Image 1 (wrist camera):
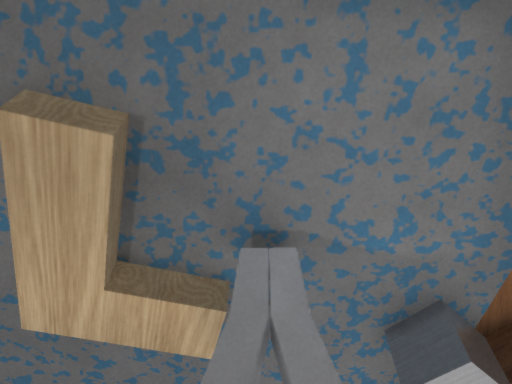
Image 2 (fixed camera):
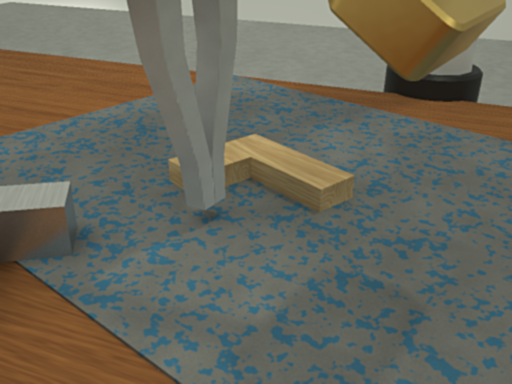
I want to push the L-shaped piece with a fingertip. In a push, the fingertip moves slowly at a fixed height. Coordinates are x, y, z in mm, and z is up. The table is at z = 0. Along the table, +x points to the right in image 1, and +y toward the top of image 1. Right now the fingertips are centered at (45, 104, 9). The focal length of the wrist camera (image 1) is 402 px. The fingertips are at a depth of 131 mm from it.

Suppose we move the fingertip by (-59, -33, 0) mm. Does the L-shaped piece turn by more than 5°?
Yes.
